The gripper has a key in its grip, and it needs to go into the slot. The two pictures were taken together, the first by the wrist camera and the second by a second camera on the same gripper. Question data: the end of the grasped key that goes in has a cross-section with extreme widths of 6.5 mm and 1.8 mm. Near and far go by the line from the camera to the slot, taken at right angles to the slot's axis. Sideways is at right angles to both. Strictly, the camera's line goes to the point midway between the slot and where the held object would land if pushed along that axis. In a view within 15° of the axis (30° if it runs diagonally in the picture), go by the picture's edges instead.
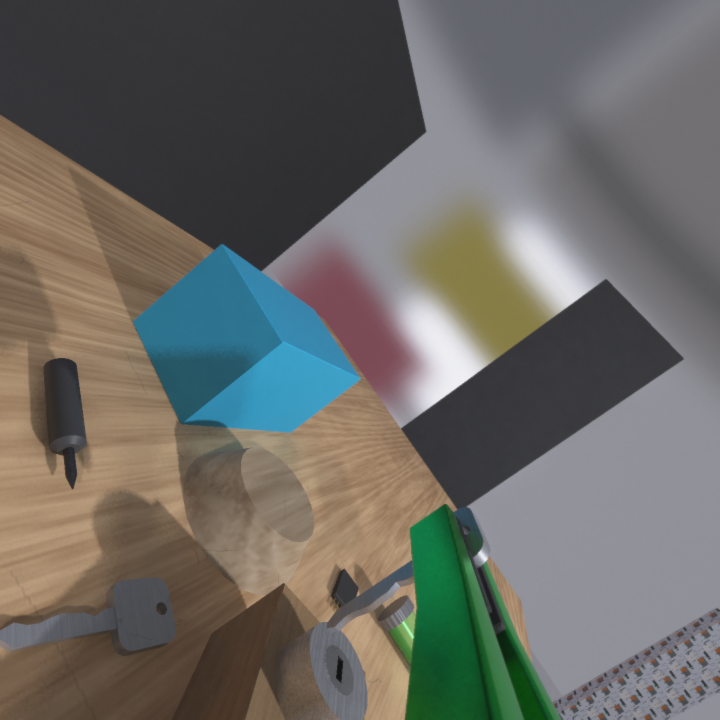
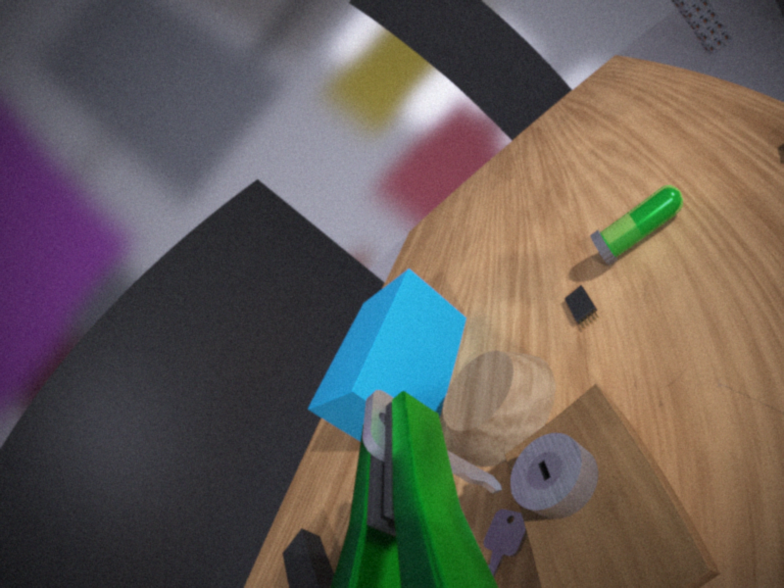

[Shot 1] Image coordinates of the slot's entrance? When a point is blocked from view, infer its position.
(339, 669)
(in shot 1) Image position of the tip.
(328, 627)
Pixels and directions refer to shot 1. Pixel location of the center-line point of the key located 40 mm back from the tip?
(450, 547)
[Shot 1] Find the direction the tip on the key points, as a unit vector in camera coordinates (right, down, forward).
[-0.78, 0.60, 0.14]
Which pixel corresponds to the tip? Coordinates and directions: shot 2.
(498, 488)
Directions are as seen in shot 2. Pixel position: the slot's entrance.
(544, 470)
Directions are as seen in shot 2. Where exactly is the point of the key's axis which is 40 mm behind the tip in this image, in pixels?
(398, 432)
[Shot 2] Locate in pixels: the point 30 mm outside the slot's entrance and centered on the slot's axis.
(483, 431)
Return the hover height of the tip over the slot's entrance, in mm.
6.9 mm
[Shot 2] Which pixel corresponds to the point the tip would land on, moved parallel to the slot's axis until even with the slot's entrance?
(511, 495)
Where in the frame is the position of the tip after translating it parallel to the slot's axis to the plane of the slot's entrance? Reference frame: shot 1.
(309, 640)
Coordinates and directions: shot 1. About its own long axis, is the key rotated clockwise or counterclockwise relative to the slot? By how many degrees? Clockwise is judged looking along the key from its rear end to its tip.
Counterclockwise, 1.0°
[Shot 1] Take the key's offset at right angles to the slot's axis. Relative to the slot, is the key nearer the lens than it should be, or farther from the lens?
Nearer
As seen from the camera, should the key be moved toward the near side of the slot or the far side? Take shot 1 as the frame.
far
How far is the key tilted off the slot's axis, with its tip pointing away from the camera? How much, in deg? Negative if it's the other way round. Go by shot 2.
0.0
